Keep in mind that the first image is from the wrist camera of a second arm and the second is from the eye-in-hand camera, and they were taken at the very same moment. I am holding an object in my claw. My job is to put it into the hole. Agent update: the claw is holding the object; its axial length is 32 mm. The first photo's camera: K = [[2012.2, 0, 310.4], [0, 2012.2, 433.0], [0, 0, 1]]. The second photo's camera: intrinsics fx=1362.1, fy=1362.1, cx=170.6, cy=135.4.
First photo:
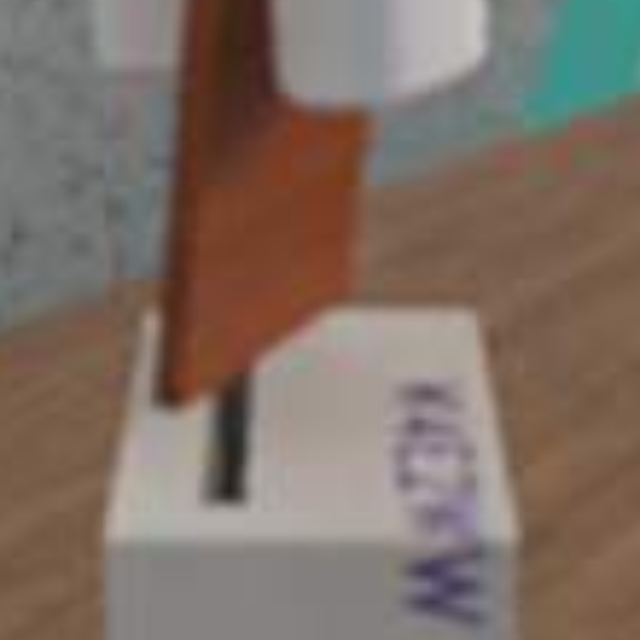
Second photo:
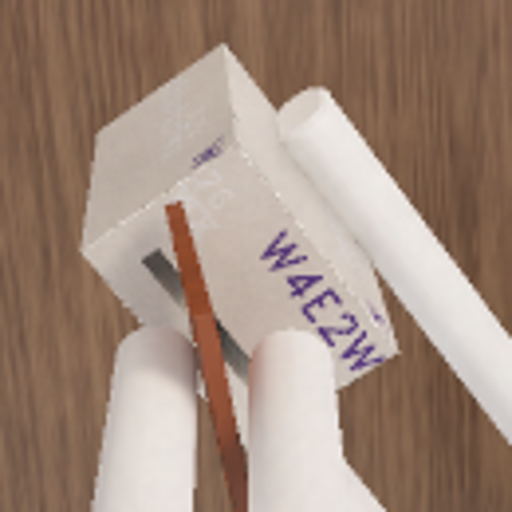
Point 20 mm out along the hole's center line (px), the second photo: [215, 416]
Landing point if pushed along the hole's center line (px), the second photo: [192, 287]
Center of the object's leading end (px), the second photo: [192, 295]
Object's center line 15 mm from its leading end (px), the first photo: [279, 127]

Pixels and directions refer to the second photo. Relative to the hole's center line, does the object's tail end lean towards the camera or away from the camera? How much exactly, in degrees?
Towards, 4°

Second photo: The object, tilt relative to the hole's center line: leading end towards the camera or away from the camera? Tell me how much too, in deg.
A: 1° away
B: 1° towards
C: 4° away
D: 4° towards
C
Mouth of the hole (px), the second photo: [210, 327]
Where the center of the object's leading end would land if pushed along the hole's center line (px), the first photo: [255, 378]
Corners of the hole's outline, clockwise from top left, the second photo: [140, 260], [158, 248], [278, 392], [260, 403]
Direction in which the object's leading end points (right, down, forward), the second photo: [-0.09, -0.28, 0.95]

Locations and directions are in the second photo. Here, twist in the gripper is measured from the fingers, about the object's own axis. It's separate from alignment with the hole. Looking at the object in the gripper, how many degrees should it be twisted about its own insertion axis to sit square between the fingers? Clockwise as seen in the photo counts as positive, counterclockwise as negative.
12°

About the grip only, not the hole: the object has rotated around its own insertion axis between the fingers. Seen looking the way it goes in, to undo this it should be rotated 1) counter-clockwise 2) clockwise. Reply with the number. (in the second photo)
2
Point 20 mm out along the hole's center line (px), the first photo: [224, 103]

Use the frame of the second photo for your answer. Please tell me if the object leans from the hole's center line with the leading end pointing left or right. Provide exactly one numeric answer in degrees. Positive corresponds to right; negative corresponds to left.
-5

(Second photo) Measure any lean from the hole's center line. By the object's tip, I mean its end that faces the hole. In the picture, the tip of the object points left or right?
left

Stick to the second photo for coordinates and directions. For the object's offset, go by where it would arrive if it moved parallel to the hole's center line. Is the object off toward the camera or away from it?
toward

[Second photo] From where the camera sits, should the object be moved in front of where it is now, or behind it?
behind

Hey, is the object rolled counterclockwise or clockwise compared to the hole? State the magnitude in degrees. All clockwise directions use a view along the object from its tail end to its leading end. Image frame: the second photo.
Clockwise, 26°

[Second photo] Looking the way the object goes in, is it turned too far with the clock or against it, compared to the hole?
With it

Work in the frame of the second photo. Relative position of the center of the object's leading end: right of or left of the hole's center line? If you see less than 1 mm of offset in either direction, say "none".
Left

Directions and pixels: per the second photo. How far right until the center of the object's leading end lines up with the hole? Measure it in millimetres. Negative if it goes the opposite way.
2.0
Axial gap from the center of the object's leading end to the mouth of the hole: 2.0 mm
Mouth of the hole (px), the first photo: [230, 415]
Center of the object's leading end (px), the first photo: [255, 351]
